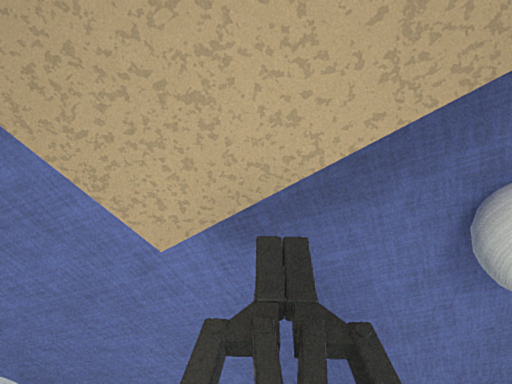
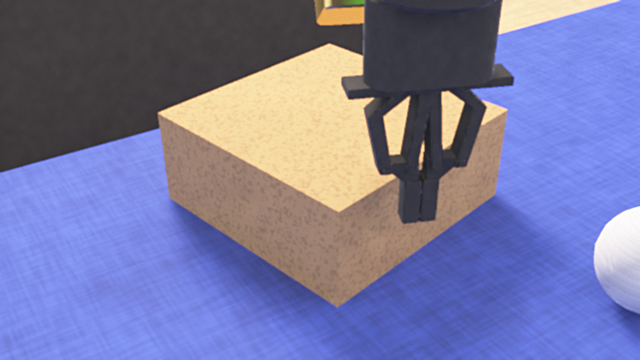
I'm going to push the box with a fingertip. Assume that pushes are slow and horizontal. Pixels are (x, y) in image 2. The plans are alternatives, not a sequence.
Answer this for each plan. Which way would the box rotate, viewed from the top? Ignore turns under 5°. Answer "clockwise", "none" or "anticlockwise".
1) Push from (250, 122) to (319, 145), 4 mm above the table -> clockwise
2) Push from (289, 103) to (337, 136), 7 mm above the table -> clockwise
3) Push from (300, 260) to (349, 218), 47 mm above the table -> anticlockwise
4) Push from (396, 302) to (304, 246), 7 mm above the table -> clockwise
